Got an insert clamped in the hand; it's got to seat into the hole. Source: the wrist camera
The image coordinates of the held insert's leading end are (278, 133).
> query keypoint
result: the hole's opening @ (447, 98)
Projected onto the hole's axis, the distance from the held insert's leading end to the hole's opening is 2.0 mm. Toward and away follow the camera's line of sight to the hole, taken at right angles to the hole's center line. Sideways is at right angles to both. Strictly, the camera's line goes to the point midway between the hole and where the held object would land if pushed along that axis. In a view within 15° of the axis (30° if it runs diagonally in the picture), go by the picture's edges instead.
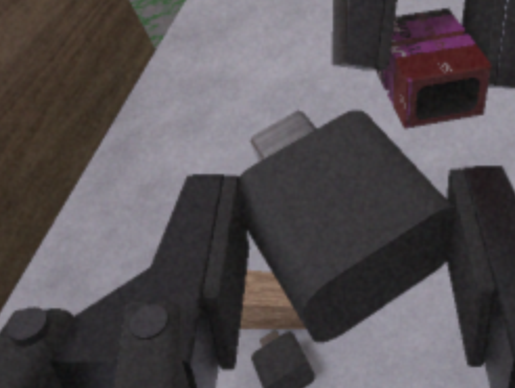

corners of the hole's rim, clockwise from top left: (416, 87), (481, 76), (476, 110), (414, 121)
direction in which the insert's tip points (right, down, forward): [-0.50, -0.55, 0.67]
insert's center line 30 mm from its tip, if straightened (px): (312, 266)
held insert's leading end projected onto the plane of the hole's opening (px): (277, 126)
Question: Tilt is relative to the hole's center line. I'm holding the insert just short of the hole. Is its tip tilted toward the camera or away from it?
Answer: Toward the camera.
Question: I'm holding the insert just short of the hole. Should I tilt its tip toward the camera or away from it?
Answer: Away from the camera.
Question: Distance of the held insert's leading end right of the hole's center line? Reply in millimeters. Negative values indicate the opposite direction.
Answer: -32
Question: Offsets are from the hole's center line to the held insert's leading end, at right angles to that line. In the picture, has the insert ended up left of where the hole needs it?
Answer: Yes
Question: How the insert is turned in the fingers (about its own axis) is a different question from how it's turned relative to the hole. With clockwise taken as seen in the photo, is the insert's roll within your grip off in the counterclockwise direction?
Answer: Yes
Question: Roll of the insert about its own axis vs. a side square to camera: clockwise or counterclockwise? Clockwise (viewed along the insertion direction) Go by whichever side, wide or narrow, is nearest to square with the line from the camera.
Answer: clockwise
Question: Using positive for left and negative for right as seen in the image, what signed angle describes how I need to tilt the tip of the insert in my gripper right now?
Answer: -16.0°
